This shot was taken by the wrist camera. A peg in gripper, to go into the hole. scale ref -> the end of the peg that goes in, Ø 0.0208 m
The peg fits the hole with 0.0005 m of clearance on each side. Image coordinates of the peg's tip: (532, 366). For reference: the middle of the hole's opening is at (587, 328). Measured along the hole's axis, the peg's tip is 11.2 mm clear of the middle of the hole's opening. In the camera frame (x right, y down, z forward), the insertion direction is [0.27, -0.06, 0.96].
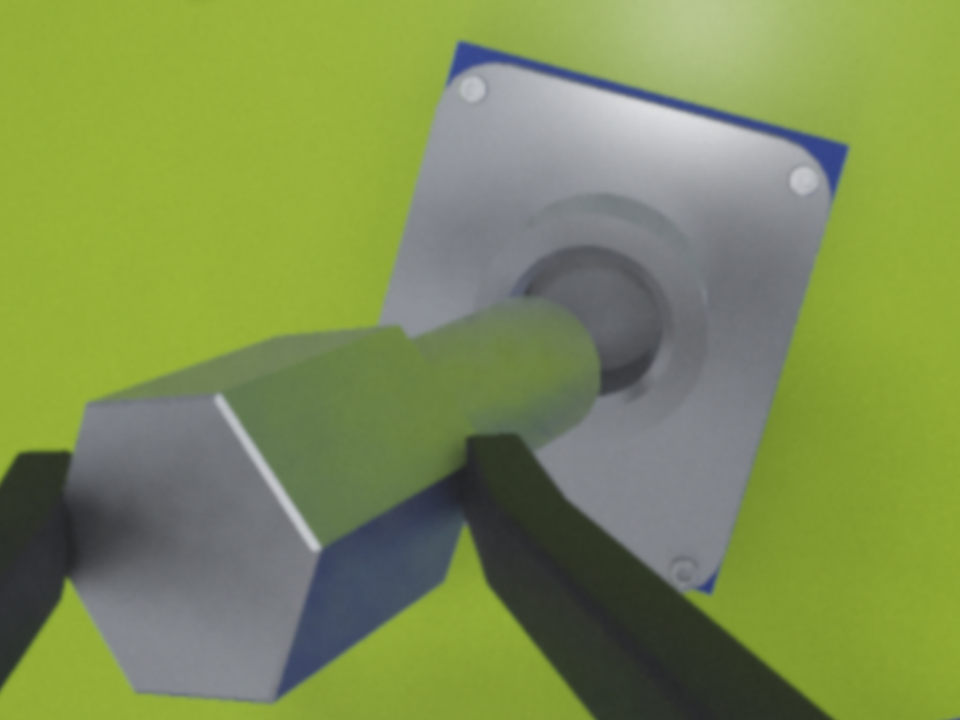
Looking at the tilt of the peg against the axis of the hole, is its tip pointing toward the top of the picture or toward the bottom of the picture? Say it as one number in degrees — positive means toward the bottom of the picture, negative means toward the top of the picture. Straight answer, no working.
-1
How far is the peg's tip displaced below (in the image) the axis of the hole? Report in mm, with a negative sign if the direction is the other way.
3.8
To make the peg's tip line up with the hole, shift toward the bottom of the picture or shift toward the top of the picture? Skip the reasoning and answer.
up
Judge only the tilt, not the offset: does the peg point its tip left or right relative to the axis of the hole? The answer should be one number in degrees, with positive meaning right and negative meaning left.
18
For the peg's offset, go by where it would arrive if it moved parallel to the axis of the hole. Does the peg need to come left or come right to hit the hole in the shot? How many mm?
Right, 7.1 mm
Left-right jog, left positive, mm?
-7.1 mm
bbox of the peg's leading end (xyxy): [468, 295, 600, 436]
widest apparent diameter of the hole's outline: 148 px
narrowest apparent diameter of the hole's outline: 140 px
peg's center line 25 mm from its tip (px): (453, 406)
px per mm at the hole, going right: 6.7
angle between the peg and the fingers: 36°
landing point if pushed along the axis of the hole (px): (540, 350)
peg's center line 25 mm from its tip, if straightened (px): (512, 408)
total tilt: 18°
